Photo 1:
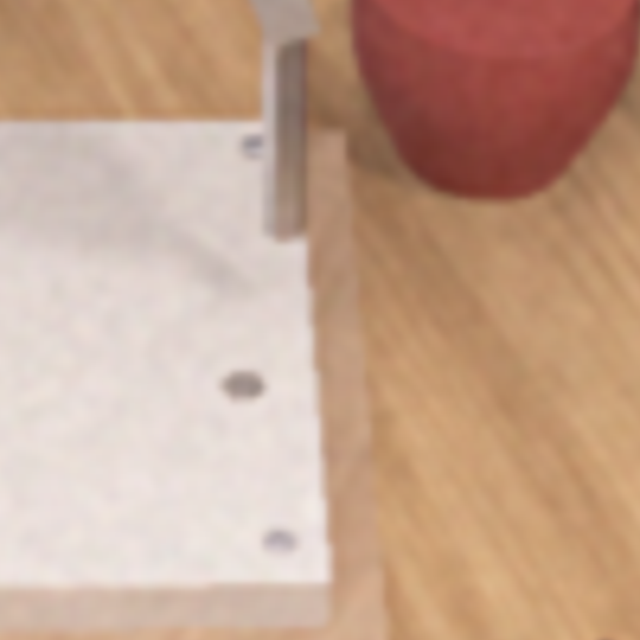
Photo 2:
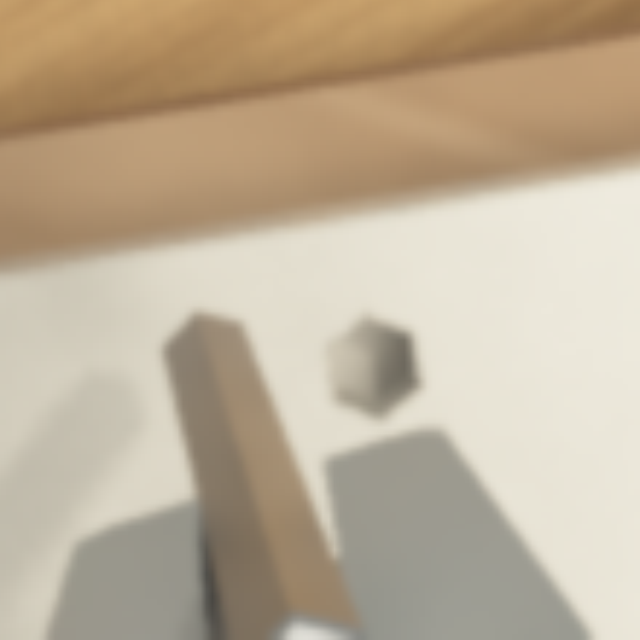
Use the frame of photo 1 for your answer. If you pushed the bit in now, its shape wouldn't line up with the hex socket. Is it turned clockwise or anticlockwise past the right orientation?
It's turned anticlockwise past it.
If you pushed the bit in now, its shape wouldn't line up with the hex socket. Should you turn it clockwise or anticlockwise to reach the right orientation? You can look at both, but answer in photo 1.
Turn it clockwise.
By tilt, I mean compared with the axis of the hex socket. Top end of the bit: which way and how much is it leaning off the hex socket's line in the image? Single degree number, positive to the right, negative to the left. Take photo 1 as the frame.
-2°
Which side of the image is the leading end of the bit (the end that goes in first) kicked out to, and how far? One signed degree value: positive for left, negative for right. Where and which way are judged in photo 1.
-2°
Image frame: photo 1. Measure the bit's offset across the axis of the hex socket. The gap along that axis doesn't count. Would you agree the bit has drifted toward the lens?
No
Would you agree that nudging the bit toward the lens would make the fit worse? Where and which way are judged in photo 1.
No
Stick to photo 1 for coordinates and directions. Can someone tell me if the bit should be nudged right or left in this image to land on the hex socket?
It should be nudged left.
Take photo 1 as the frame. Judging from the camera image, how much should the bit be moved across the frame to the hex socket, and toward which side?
3.7 mm toward the left
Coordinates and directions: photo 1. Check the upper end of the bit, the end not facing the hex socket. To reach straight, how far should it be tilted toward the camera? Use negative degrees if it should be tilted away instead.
-4°
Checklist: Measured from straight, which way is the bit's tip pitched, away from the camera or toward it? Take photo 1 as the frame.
The tip is pitched 4° away from the camera.
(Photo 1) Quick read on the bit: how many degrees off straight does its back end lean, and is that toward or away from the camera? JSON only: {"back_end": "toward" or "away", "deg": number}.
{"back_end": "toward", "deg": 4}
